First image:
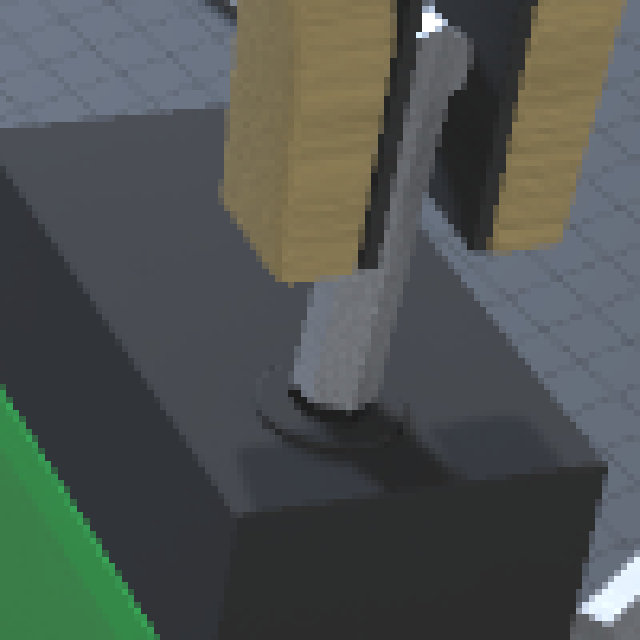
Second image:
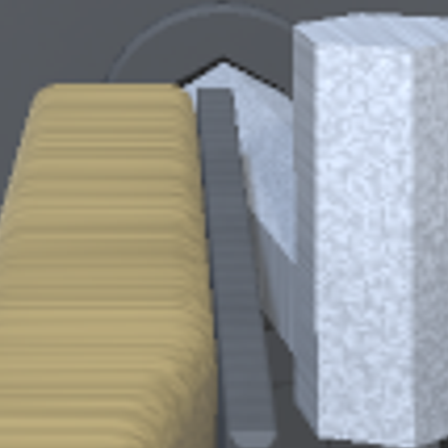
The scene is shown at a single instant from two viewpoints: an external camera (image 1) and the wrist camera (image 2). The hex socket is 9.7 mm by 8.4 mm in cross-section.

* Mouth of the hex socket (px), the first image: (331, 400)
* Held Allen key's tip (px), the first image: (332, 394)
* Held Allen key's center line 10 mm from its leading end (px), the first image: (352, 310)
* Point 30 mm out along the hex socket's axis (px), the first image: (376, 164)
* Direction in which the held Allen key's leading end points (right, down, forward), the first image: [-0.20, 0.92, 0.33]
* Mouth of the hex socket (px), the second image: (222, 125)
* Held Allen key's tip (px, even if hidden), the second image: (222, 130)
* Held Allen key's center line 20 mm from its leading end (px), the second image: (291, 209)
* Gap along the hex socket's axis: 1 mm
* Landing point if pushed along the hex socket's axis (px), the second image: (222, 125)
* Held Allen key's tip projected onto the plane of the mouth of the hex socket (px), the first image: (331, 400)
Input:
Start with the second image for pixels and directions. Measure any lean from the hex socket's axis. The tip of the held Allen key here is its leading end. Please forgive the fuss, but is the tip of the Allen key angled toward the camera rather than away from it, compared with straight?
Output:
No
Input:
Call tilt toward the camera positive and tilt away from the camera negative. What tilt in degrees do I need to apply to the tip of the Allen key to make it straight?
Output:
+5°
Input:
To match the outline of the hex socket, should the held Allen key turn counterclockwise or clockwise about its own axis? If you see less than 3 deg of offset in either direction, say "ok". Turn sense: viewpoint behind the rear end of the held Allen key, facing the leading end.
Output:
ok
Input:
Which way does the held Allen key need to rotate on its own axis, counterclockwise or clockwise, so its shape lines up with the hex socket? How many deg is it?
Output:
0 deg
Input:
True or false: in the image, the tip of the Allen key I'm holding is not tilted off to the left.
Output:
False
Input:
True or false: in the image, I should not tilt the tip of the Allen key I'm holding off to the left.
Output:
True
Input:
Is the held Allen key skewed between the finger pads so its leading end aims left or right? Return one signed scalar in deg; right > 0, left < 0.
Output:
-9
